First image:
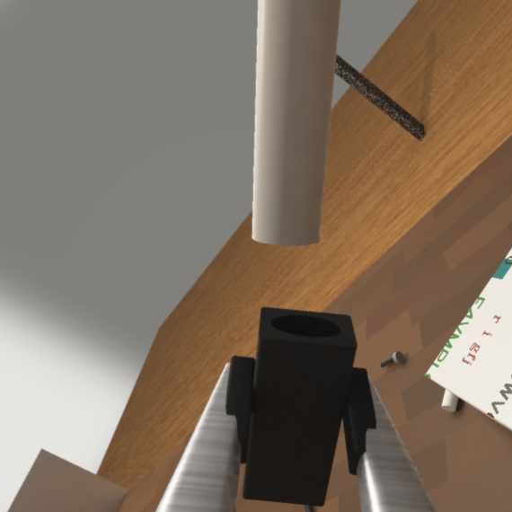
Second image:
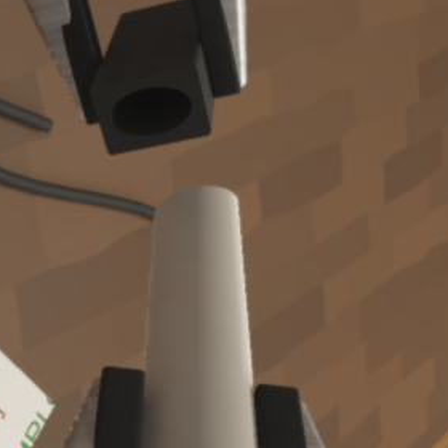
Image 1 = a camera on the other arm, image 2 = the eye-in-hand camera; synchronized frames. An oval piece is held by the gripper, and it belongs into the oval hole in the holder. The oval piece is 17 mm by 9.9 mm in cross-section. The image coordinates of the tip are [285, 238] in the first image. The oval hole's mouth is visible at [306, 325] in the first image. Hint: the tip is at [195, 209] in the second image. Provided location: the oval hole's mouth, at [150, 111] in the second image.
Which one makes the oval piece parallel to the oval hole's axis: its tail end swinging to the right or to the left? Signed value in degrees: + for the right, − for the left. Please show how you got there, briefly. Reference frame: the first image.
Tip at [285, 238]
30 mm back along its center line: [293, 112]
If it were straight, that would be at [301, 112]
The difference has a component of 7.8 px to the left
At about 4.44 px/mm, that's 7.8 / 4.44 = 1.8 mm
Its tail end leans asin(1.8 / 30) = 3° that way, so its tip points to the right
So: 3
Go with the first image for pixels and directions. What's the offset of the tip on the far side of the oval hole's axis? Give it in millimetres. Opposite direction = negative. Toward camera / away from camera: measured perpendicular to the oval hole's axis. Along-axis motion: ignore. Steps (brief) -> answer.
The first image: tip at [285, 238], oval hole at [306, 325]
The second image: tip at [195, 209], oval hole at [150, 111]
Let g be the gap along the axis, d the offset away from the first image's camera, and s the offset to the right in the first image
s ≈ -7.9 mm
In the first image it looks 20.9 mm out along the axis: 0.88 g + 0.48 d + 0.02 s = 20.9
In the second image it looks 16.5 mm out along the axis: 0.38 g + 0.85 d + 0.36 s = 16.5
Solving: g = 15.2 mm, d = 15.9 mm
So: 15.9
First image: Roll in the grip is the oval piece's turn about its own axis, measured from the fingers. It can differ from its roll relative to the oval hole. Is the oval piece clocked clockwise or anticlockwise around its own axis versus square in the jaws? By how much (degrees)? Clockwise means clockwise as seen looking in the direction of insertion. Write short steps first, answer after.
Across its tip, its midline runs from [252, 237] to [319, 239]
Square in the fingers, that would run from [255, 233] to [317, 244]
So it's rolled about 21° anticlockwise
So: anticlockwise, 21°
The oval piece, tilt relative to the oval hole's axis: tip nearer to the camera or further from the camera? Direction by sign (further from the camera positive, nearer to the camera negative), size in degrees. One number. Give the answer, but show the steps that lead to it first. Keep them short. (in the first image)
Tip at [285, 238]
30 mm back along its center line: [293, 112]
If it were straight, that would be at [301, 112]
The difference has a component of 0.0 px further from the camera
At about 0.66 px/mm, that's 0.0 / 0.66 = 0.0 mm
Its tail end leans asin(0.0 / 30) = 0° that way
So: 0
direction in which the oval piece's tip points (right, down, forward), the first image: [-0.02, 0.88, 0.48]
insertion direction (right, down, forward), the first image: [-0.08, 0.87, 0.49]
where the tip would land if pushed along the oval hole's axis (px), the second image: [199, 176]
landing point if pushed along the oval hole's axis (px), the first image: [279, 293]
